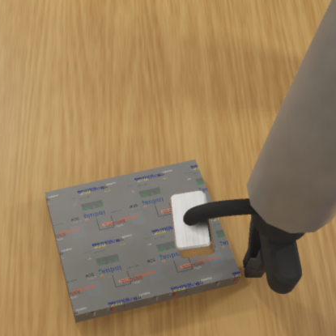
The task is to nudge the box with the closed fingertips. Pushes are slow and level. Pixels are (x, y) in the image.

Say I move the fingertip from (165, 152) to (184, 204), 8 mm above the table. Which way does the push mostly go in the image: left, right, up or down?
down

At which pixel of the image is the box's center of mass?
(138, 236)

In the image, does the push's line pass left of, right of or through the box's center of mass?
Right of it

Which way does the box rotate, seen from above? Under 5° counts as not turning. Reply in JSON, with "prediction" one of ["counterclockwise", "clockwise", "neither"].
{"prediction": "clockwise"}
